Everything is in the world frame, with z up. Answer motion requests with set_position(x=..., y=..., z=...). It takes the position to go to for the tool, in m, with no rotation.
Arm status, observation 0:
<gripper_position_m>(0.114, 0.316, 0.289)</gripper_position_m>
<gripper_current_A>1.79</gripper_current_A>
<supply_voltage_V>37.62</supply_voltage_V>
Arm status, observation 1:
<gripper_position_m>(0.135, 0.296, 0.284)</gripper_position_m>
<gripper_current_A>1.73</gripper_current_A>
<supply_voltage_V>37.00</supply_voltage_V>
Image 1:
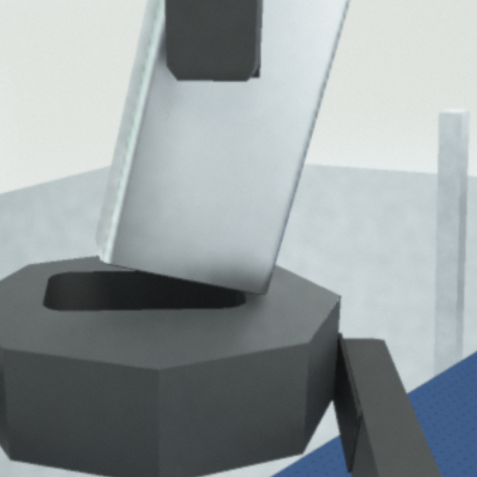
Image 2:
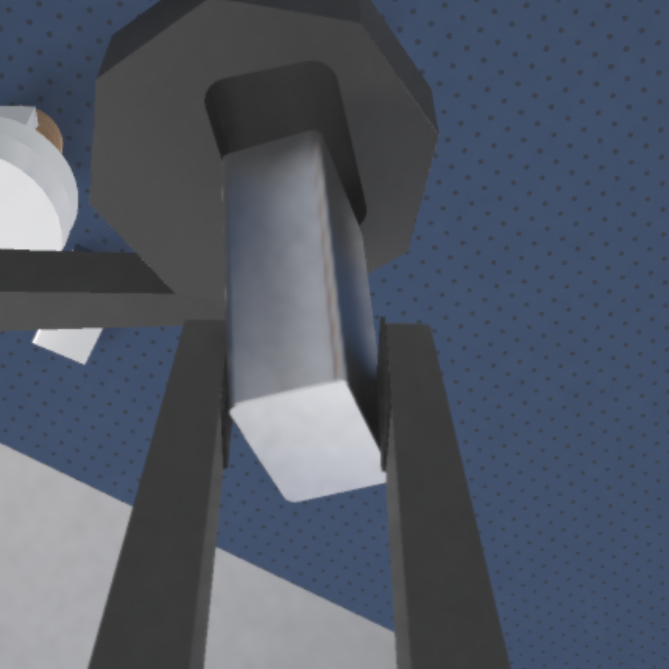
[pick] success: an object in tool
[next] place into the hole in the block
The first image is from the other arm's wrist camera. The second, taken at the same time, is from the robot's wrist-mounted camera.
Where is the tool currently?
(0.135, 0.296, 0.284)
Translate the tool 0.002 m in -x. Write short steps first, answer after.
Now at (0.135, 0.296, 0.284)
Move by (-0.002, 0.000, 0.000)
x: 0.135 - 0.002 = 0.133
y: 0.296 + 0.000 = 0.296
z: 0.284 + 0.000 = 0.284
Answer: set_position(x=0.133, y=0.296, z=0.284)
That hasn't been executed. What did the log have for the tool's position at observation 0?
(0.114, 0.316, 0.289)
